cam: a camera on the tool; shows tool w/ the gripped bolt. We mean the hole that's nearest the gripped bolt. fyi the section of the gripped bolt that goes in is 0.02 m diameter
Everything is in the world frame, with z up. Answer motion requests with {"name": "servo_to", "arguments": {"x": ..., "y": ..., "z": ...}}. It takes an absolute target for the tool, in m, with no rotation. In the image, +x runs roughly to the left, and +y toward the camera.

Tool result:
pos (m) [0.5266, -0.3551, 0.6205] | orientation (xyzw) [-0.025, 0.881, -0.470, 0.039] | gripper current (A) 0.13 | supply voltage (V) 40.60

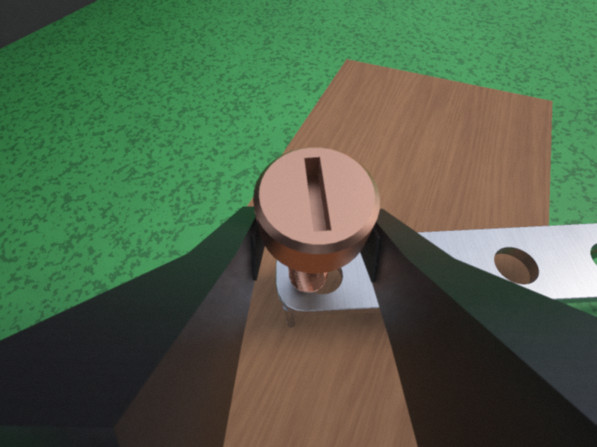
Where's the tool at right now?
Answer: [0.5266, -0.3551, 0.6205]
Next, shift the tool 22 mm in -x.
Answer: {"name": "servo_to", "arguments": {"x": 0.5046, "y": -0.3551, "z": 0.6205}}
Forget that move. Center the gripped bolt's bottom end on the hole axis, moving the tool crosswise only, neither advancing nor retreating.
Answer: {"name": "servo_to", "arguments": {"x": 0.5192, "y": -0.3572, "z": 0.6205}}
